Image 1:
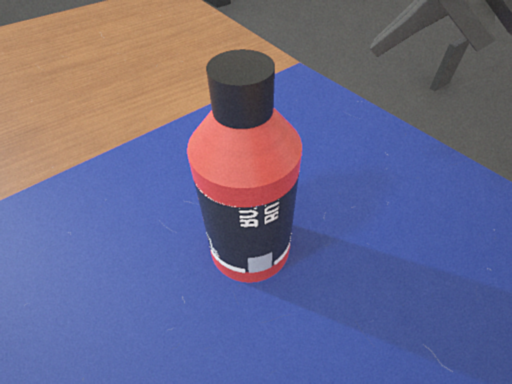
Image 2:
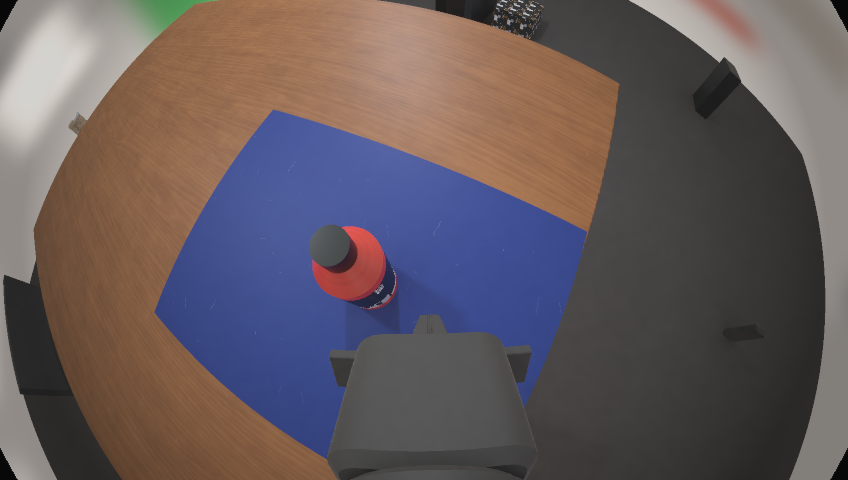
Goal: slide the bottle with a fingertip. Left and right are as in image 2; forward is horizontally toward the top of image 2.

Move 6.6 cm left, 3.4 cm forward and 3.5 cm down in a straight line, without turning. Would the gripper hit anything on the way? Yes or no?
Yes
